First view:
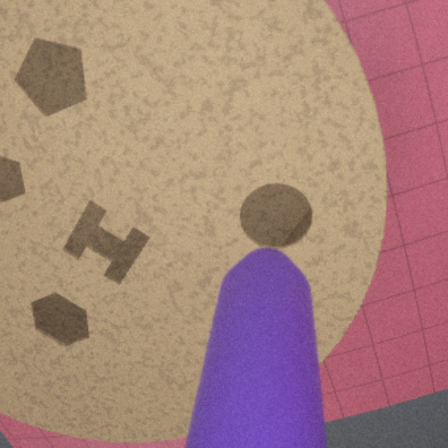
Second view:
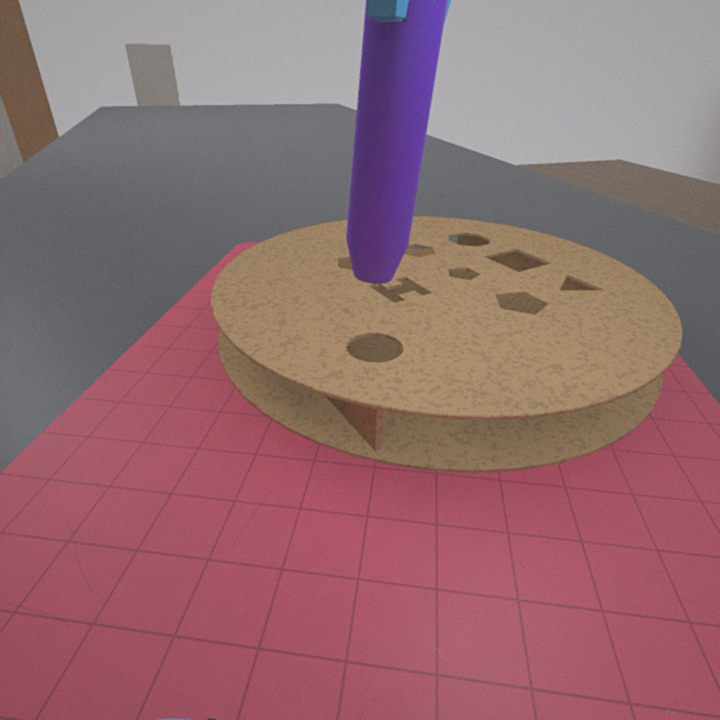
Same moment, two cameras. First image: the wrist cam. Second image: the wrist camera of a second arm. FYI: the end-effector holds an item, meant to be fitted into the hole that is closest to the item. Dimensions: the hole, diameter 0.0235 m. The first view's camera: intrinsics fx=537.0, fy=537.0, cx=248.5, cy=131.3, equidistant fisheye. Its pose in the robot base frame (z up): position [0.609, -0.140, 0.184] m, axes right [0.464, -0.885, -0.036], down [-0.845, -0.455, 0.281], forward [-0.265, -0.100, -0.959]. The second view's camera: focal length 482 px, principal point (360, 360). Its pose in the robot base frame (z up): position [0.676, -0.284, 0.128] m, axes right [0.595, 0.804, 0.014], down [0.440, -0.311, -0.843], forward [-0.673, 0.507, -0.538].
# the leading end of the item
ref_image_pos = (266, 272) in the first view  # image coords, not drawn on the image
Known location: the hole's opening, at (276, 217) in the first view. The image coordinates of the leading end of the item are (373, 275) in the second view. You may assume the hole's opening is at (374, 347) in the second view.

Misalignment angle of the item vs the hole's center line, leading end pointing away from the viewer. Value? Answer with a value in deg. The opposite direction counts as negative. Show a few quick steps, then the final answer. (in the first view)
If it were straight, the item would be seen about 31° from end-on
It's seen about 26° from end-on
Its tail end leans 31 - 26 = 5° toward the viewer, so its leading end points away from the viewer
Final answer: 5

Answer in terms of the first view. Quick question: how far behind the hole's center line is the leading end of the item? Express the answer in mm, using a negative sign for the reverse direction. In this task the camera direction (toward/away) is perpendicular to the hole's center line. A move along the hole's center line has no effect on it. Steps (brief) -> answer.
The first view: leading end at (266, 272), hole at (276, 217)
The second view: leading end at (373, 275), hole at (374, 347)
Let g be the gap along the axis, d the offset away from the first view's camera, and s the offset to the right in the first view
s ≈ -3.0 mm
In the first view it looks 15.3 mm out along the axis: 0.43 g + 0.9 d + 0.02 s = 15.3
In the second view it looks 27.4 mm out along the axis: 0.86 g + 0.19 d - 0.48 s = 27.4
Solving: g = 29.5 mm, d = 3.0 mm
Final answer: 3.0

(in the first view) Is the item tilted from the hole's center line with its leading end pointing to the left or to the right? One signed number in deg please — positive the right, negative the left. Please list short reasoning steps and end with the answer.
Leading end at (266, 272)
50 mm back along its center line: (260, 385)
If it were straight, that would be at (264, 400)
The difference has a component of 3.7 px to the left
At about 5.15 px/mm, that's 3.7 / 5.15 = 0.7 mm
Its tail end leans asin(0.7 / 50) = 1° that way, so its leading end points to the right
Final answer: 1

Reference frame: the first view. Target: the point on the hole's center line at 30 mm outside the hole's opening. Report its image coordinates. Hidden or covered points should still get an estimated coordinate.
(277, 263)

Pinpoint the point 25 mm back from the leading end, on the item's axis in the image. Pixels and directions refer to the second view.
(381, 210)

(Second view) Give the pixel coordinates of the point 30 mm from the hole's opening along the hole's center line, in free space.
(377, 278)

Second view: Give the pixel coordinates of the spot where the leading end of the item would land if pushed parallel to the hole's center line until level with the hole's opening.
(371, 342)

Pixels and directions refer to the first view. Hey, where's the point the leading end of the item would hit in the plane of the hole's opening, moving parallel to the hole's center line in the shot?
(267, 225)
